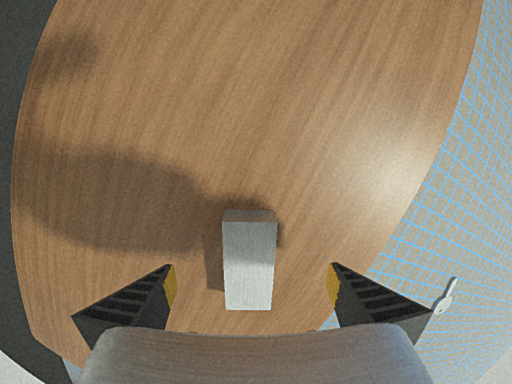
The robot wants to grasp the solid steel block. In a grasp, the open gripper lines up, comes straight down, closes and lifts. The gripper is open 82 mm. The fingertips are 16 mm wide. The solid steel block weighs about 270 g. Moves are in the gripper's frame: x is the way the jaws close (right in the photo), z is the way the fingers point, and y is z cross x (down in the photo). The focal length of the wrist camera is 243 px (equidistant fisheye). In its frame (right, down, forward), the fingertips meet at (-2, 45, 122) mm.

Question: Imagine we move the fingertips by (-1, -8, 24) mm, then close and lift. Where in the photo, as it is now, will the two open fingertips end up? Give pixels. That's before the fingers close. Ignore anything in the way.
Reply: (182, 241) and (316, 240)

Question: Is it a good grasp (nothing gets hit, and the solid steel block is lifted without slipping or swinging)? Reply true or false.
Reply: true
